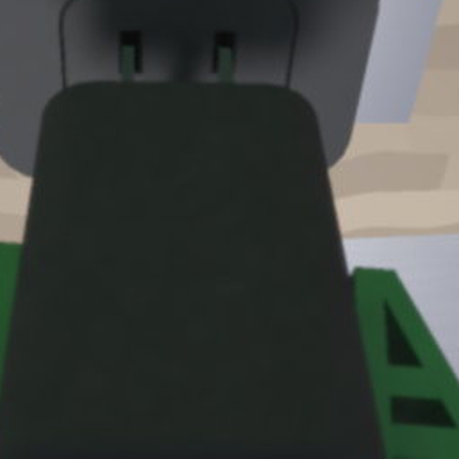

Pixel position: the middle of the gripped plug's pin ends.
x=174, y=95
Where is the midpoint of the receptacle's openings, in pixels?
x=176, y=79
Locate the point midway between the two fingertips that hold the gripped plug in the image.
x=186, y=282
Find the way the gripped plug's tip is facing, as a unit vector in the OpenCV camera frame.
[0.00, -0.56, 0.83]
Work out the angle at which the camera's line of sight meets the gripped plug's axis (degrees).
38 deg
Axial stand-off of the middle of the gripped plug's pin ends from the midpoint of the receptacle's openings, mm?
3 mm
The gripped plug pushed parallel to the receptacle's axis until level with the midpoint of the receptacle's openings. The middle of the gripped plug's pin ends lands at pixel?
x=174, y=79
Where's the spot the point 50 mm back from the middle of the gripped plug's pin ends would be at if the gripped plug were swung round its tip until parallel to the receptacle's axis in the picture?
x=187, y=455
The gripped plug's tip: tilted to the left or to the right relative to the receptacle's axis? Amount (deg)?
0 deg
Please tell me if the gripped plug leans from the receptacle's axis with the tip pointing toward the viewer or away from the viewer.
away
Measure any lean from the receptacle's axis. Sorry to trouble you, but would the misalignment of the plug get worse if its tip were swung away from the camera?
Yes
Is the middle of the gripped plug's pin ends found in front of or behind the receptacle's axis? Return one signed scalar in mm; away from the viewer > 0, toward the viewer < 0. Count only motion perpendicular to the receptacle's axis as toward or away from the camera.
0
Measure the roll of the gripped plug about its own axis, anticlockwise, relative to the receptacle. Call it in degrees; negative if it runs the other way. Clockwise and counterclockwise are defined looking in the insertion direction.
0
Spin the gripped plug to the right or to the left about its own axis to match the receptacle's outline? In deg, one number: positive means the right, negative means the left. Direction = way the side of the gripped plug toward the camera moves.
0
